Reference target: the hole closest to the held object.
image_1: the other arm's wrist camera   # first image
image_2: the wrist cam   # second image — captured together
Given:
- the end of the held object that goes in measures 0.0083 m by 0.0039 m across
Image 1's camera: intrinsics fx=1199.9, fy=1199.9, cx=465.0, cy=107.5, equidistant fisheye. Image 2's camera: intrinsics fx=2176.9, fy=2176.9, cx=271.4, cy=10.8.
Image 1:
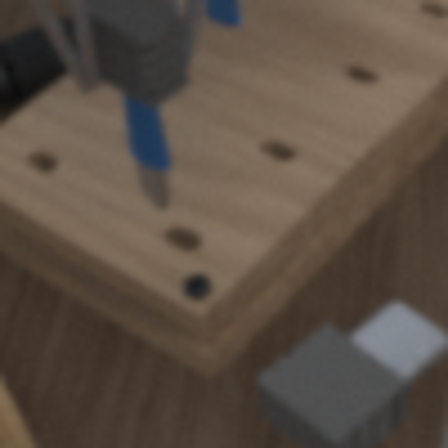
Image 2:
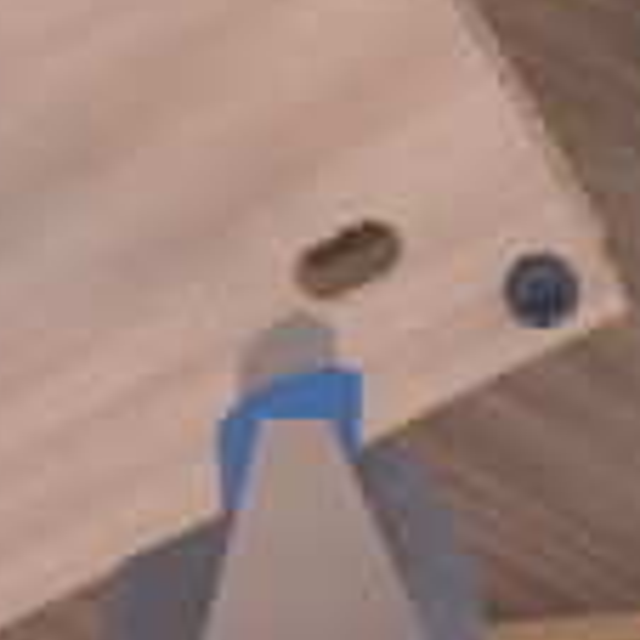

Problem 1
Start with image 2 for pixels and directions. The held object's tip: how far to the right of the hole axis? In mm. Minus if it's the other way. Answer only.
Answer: -5.2

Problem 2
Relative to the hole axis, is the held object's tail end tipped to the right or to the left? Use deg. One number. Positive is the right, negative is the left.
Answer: 0

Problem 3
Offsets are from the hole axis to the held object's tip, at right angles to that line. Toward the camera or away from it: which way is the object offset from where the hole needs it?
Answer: Away

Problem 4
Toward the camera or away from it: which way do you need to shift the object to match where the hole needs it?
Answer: Toward

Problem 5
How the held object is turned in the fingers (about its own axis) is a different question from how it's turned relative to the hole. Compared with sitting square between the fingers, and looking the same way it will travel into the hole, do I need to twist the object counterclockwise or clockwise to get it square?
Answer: clockwise

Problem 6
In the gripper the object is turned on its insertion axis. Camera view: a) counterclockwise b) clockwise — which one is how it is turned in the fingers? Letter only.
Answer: a
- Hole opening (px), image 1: x=181, y=237
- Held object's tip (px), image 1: x=159, y=205
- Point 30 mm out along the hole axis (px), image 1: x=164, y=133
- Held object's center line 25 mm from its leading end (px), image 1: x=143, y=117
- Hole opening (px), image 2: x=347, y=262
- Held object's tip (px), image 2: x=287, y=326
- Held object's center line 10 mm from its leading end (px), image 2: x=287, y=384
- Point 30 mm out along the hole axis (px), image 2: x=361, y=440
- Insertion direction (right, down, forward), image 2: [0.00, -0.31, 0.95]
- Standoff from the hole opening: 6.5 mm
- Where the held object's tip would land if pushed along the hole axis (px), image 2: x=286, y=292
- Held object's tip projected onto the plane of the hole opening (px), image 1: x=163, y=226
